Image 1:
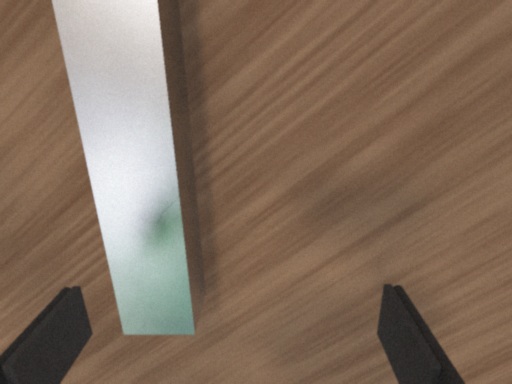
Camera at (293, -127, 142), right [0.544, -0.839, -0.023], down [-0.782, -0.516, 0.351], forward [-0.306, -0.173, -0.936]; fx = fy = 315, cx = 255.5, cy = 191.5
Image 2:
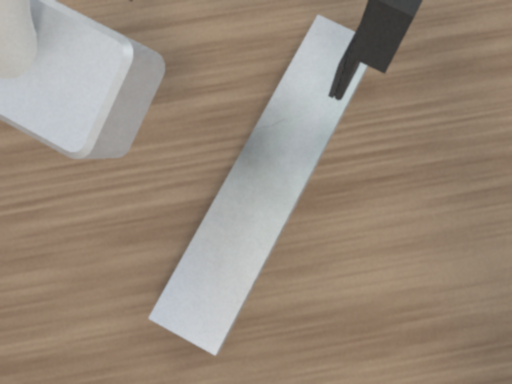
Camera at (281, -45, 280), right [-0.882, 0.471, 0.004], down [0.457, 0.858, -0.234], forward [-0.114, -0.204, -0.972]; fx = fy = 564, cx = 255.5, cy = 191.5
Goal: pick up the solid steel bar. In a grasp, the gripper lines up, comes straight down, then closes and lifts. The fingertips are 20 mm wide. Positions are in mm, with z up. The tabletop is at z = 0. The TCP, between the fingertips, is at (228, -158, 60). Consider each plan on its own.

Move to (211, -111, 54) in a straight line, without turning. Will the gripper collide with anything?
No.

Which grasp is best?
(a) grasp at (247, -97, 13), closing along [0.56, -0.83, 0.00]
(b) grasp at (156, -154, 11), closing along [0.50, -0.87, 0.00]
(a)

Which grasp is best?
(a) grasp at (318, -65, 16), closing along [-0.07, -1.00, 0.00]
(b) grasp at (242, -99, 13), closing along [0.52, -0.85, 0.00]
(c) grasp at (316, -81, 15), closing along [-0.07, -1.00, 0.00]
(b)

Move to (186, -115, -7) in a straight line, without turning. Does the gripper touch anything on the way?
Yes.

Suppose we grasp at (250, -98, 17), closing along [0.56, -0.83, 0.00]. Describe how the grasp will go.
It's held firmly, and lifts cleanly.

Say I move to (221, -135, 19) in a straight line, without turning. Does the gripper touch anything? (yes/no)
no
